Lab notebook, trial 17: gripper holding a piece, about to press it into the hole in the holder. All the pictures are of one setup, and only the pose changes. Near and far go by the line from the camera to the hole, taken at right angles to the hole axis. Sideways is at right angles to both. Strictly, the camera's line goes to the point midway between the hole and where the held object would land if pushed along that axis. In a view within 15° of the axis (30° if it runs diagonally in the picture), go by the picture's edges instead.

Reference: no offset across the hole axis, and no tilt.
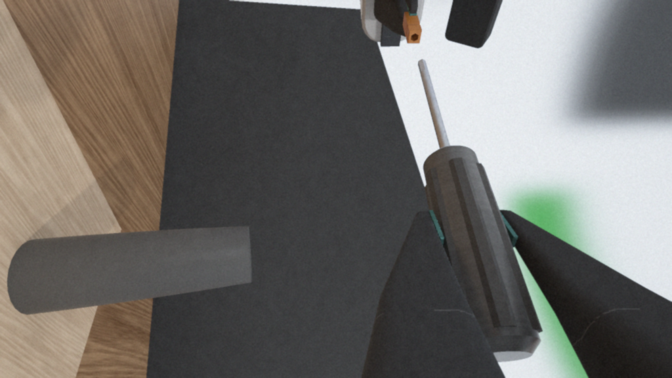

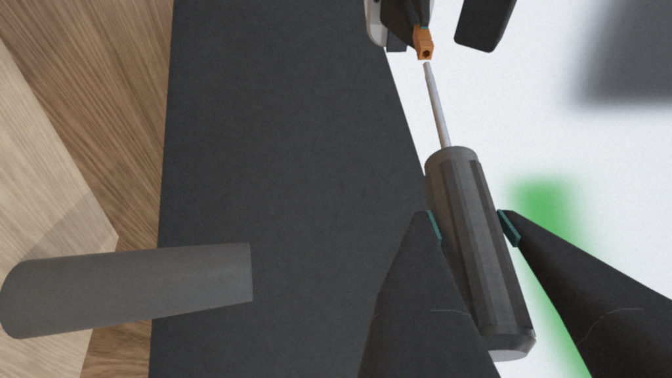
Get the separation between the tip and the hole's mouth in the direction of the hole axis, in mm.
5.0 mm

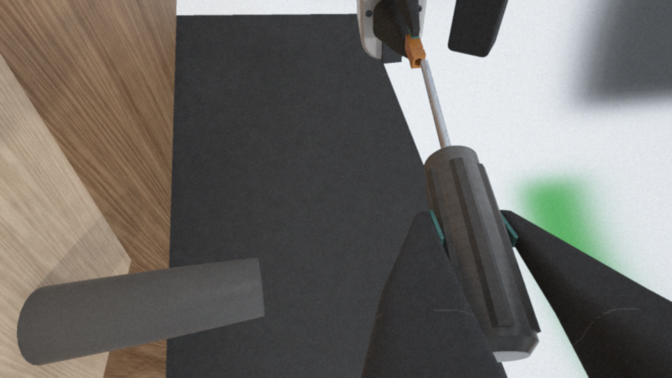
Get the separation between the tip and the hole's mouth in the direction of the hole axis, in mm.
5.7 mm

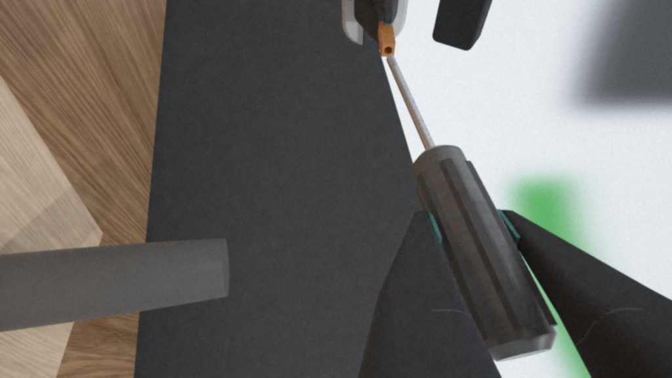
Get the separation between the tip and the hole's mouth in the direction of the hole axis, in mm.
8.4 mm

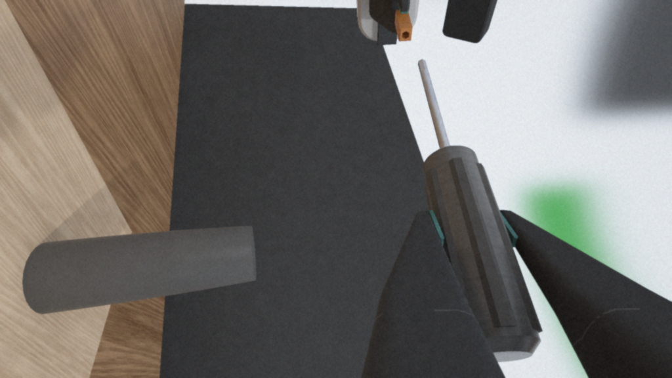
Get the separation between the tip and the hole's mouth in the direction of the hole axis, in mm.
28.3 mm

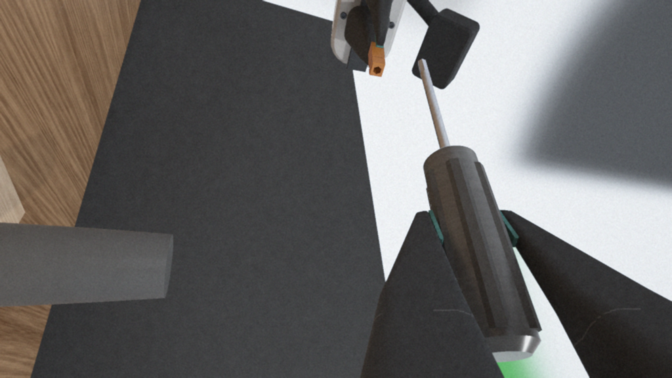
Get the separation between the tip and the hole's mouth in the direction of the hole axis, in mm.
2.3 mm

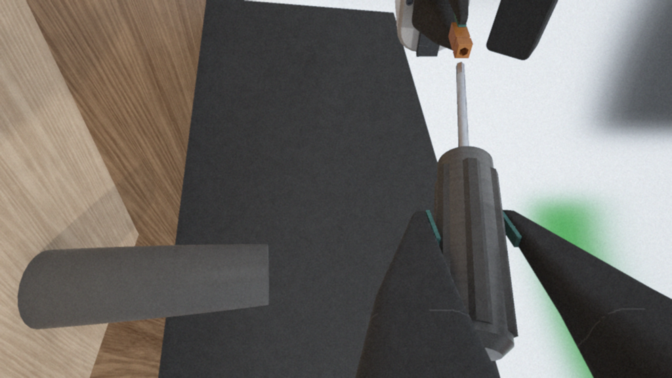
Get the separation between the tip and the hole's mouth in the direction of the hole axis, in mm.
0.6 mm
